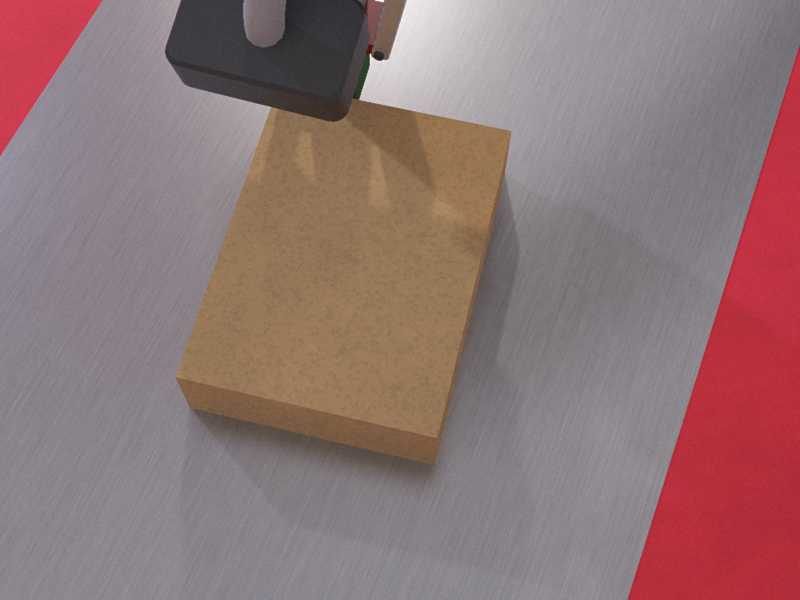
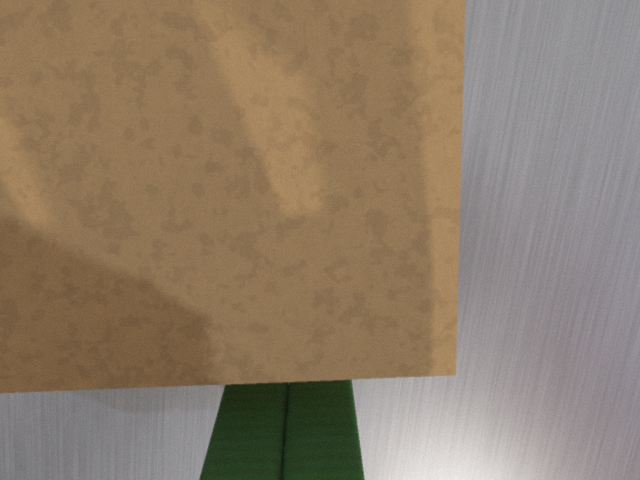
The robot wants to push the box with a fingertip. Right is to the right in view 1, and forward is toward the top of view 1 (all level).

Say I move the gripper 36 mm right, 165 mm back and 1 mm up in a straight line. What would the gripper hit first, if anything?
The box
